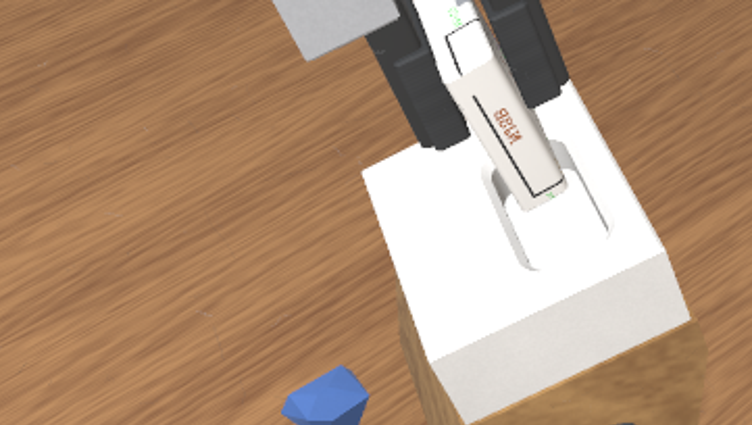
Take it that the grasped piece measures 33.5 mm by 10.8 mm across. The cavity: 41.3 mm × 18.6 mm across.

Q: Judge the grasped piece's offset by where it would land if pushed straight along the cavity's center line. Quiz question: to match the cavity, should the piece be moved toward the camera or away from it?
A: Away from it
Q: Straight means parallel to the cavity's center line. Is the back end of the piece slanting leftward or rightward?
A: It slants leftward.
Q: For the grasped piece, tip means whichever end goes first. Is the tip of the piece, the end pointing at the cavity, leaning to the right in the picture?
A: Yes
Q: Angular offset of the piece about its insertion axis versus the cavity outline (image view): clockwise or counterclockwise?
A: clockwise
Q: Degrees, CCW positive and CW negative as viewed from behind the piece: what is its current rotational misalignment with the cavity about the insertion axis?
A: -2°
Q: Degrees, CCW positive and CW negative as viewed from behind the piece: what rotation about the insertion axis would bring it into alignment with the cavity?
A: 2°
